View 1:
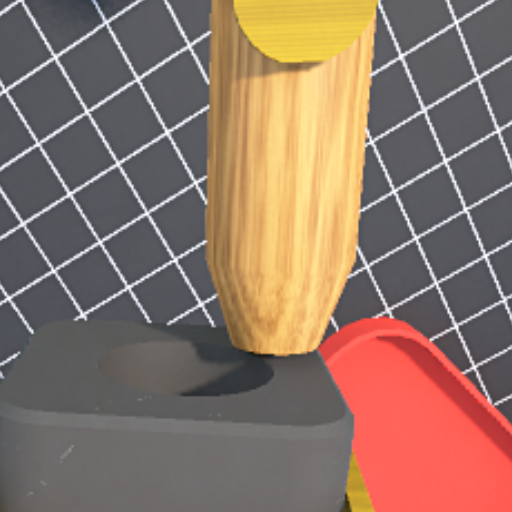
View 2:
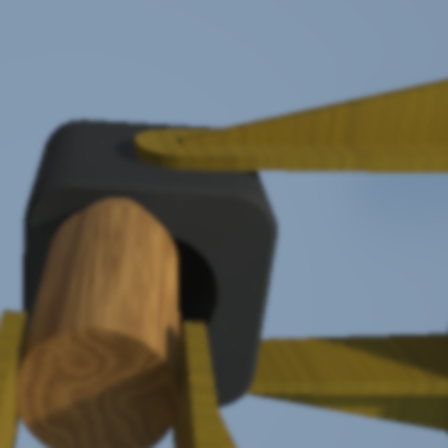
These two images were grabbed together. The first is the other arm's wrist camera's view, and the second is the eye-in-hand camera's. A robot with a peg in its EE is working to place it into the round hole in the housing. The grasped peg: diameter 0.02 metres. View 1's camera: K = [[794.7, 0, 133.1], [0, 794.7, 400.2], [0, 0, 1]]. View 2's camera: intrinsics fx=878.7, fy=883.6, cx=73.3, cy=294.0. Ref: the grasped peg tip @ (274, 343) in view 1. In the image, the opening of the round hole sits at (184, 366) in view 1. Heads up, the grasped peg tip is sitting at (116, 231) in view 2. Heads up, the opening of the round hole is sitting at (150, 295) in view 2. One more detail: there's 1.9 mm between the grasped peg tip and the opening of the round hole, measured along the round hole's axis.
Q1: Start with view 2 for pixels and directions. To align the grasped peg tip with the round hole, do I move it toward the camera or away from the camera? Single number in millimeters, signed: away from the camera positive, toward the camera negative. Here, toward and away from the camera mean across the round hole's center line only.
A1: 13
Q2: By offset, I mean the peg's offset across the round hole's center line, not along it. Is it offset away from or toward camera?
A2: Toward
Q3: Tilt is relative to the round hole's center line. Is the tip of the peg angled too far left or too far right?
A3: Too far right
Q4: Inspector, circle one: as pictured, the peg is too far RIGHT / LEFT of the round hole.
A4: Left
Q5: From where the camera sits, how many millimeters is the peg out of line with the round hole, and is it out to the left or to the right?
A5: 6 mm, to the left
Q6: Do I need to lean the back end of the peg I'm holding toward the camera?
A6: Yes.
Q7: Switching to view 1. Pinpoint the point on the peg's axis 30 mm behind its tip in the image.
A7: (286, 116)
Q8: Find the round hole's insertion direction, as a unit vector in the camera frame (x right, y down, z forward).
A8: [-0.04, 0.94, 0.35]
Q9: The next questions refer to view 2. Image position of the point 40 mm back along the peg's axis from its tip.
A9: (100, 364)
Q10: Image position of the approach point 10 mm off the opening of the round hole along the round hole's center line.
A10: (151, 322)
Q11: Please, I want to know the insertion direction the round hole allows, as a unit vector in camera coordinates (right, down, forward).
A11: [0.06, -0.45, 0.89]
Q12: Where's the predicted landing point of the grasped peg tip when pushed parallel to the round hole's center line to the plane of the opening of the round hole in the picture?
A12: (116, 226)
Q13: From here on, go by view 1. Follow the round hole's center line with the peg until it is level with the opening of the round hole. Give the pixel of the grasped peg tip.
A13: (273, 355)
